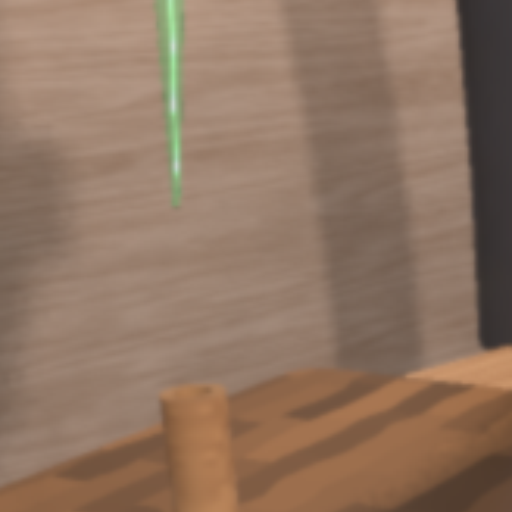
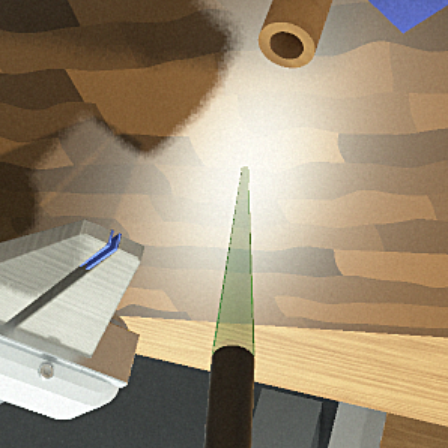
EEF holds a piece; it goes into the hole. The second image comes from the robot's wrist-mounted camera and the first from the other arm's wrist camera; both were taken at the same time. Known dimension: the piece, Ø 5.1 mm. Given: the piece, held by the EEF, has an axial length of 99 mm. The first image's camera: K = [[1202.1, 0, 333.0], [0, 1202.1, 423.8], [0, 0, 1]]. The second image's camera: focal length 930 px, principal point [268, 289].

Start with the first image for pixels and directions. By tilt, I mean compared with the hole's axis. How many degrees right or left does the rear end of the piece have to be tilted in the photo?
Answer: 4.4° left.

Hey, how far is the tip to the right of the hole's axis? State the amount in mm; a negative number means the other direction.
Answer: 0.6

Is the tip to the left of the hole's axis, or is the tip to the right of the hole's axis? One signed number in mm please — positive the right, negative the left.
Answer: 0.6

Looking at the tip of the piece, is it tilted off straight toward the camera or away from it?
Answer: Toward

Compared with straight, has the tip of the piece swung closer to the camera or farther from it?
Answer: closer
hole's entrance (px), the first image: [192, 392]
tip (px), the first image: [176, 207]
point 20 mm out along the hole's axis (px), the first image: [176, 252]
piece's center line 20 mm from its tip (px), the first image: [171, 61]
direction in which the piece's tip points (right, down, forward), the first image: [0.04, 1.00, -0.05]
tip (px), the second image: [244, 168]
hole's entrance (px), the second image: [286, 45]
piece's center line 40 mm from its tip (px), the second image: [232, 368]
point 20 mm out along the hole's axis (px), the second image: [253, 135]
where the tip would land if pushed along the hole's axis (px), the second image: [288, 49]
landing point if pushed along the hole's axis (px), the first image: [196, 392]
